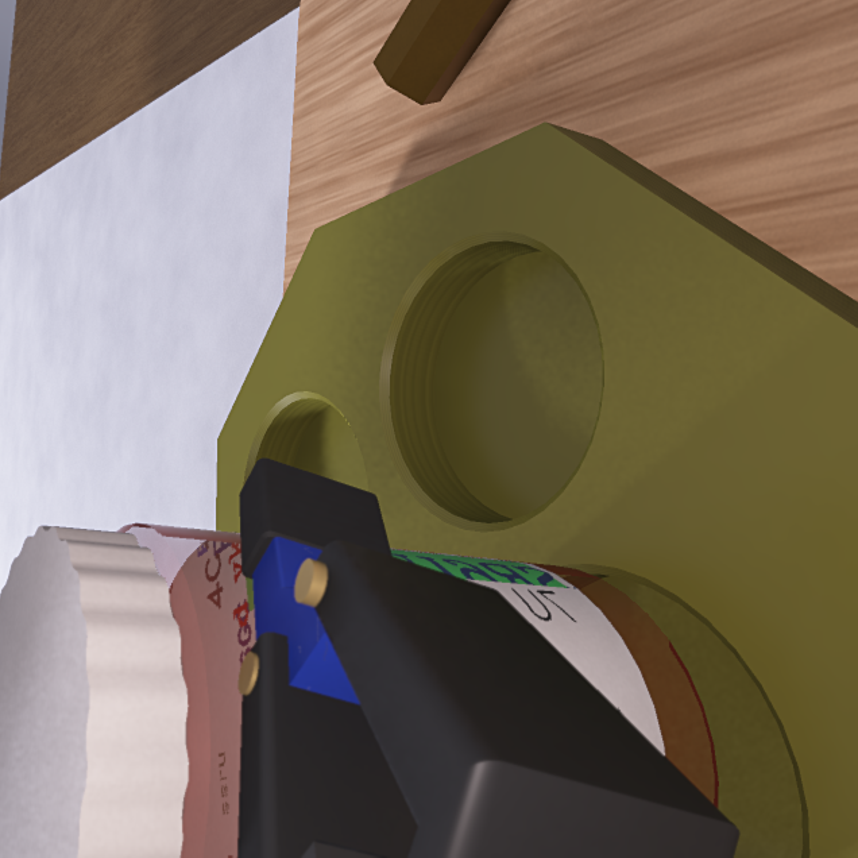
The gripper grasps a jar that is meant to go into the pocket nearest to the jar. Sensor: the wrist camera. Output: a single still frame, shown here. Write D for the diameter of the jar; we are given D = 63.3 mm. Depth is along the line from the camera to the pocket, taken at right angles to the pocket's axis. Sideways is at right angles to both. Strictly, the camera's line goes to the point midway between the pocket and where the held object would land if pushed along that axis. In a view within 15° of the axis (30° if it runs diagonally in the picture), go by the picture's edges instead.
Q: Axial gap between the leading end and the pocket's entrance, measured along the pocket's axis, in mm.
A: 8.0 mm
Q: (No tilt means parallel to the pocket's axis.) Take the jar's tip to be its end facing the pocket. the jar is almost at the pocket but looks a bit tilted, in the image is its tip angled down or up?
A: its tip is angled down.
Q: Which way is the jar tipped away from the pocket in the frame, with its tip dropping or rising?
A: dropping
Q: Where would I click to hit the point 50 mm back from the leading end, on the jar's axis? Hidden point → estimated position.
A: [347, 739]
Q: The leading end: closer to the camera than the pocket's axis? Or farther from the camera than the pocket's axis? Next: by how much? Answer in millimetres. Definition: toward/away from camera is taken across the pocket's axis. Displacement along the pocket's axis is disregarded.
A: Farther, 1.3 mm
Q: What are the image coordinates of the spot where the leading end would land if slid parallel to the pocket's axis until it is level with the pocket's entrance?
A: [592, 731]
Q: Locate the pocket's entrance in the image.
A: [606, 755]
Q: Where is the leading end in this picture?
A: [563, 736]
